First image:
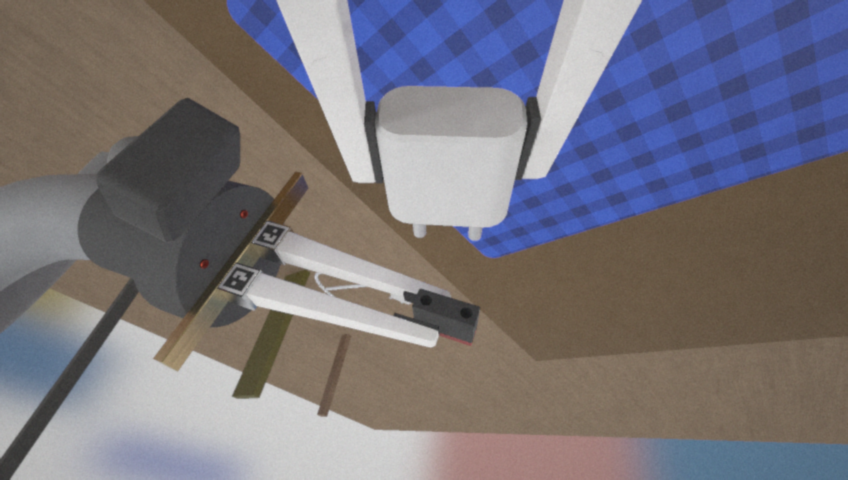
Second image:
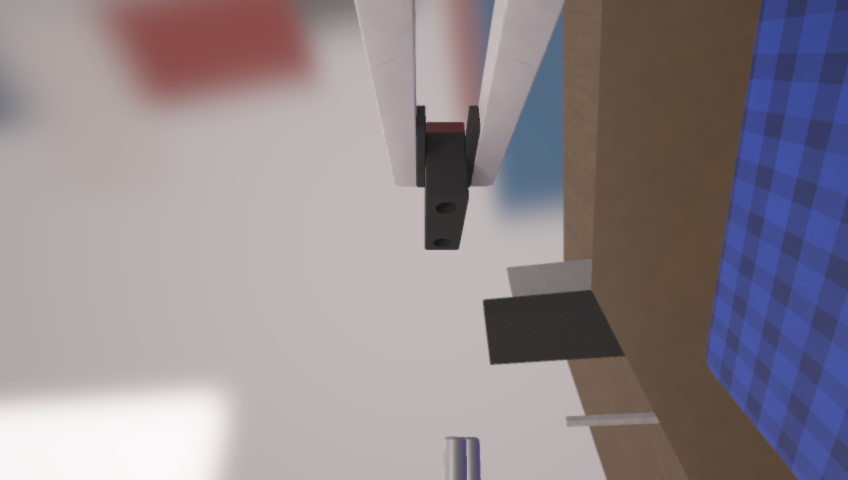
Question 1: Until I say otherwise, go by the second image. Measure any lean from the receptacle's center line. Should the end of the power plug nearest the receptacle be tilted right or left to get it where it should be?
left
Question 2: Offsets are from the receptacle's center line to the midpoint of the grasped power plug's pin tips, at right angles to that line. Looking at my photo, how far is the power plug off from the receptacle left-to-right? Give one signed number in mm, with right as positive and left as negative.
+2.6 mm
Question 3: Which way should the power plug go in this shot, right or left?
It should go left.
